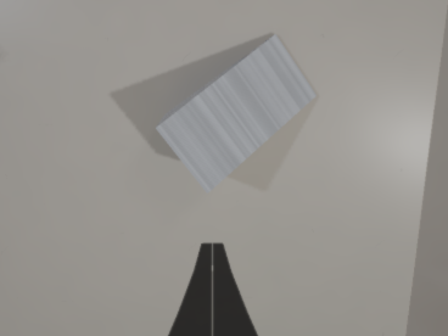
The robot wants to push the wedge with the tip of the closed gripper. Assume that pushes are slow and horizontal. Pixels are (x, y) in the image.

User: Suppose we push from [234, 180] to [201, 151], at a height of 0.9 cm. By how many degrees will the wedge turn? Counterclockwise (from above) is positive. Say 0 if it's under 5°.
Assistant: -23
